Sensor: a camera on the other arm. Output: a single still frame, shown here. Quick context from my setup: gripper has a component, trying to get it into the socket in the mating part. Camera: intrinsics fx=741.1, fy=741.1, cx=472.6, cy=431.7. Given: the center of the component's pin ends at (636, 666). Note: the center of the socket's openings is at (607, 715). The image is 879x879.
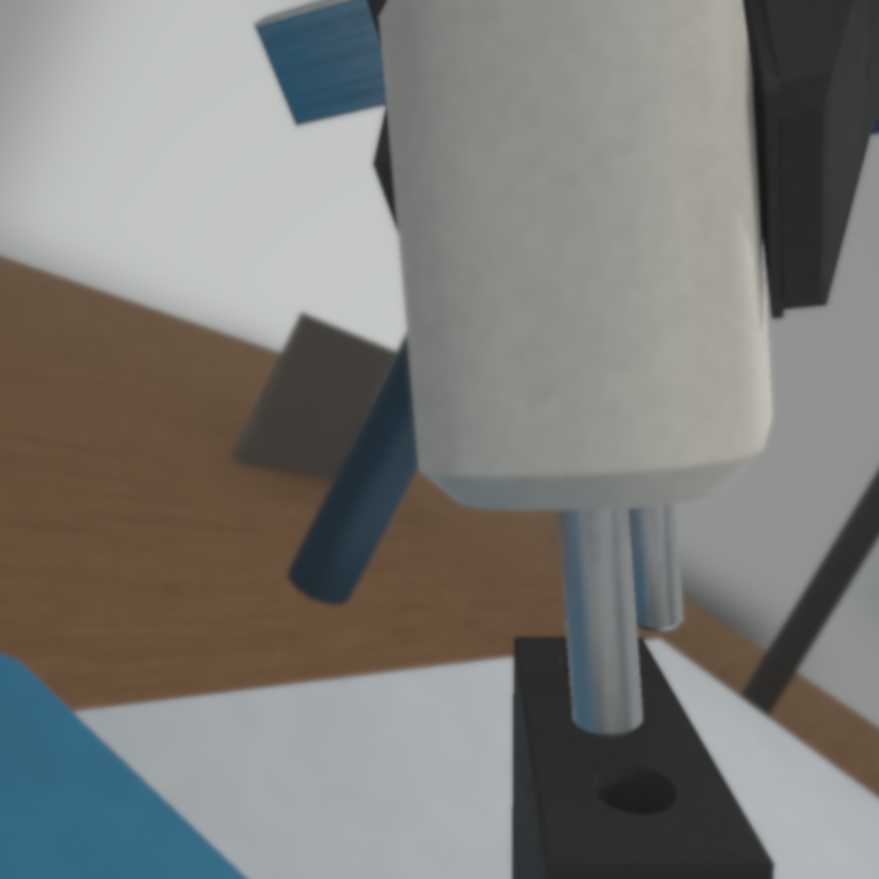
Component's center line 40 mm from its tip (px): (599, 121)
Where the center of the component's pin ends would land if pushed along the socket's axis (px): (635, 721)
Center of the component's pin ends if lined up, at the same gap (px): (608, 661)
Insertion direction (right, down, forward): [0.00, 0.99, 0.12]
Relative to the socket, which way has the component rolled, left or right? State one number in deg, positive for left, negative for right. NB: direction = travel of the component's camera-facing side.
23
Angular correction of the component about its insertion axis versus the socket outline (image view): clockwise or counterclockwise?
counterclockwise
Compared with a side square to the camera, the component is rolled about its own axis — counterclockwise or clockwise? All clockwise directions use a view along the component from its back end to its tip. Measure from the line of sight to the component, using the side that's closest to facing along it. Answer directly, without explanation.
Clockwise
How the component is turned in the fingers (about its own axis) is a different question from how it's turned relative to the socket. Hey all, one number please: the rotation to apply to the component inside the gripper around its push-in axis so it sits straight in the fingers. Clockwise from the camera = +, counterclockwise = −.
-3°
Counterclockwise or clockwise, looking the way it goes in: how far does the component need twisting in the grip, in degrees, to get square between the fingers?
counterclockwise, 3 degrees
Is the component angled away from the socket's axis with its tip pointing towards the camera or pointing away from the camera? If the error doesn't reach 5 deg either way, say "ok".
ok
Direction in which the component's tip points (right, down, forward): [0.08, 0.99, 0.07]
